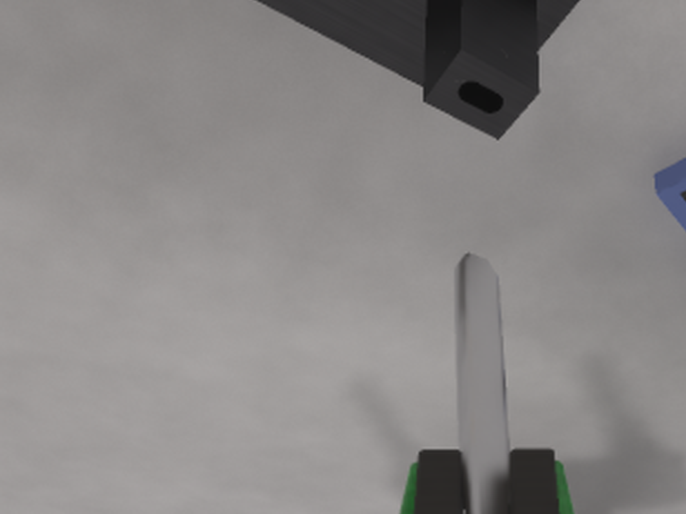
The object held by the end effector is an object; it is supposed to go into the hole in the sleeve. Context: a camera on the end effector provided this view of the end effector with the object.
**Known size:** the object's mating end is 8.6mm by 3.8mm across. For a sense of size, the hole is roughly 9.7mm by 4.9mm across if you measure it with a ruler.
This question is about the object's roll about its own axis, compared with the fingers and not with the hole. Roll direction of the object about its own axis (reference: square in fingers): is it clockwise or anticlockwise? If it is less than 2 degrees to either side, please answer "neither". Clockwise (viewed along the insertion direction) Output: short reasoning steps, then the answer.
Across its leading end, its midline runs from (462, 256) to (488, 265)
Square in the fingers, that would run from (461, 261) to (490, 260)
So it's rolled about 29° clockwise
Answer: clockwise
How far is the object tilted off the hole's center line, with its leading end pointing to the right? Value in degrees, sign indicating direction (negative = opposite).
-2
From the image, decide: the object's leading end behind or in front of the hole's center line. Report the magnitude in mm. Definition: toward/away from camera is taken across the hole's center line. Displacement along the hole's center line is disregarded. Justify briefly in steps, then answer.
Leading end at (475, 260), hole at (480, 97)
Gap along the axis ≈ 38.1 mm
Pushed straight in, it lands at (476, 102)
Its miss has a component of 5.1 px away from the viewer
Scale that way ≈ 4.31 px/mm
Offset = 5.1 / 4.31 = 1.2 mm
Answer: behind, 1.2 mm
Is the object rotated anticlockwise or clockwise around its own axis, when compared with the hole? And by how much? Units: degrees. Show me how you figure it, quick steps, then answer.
Across its leading end, its midline runs from (462, 256) to (488, 265)
Matched to the hole, that would run from (463, 254) to (487, 266)
So it's rolled about 6° anticlockwise
Answer: anticlockwise, 6 degrees
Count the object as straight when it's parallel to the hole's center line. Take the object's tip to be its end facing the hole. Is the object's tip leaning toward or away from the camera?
It's leaning away from the camera.
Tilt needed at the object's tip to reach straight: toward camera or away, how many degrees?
Toward, 11°
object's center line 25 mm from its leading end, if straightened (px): (475, 381)
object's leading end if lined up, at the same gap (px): (480, 256)
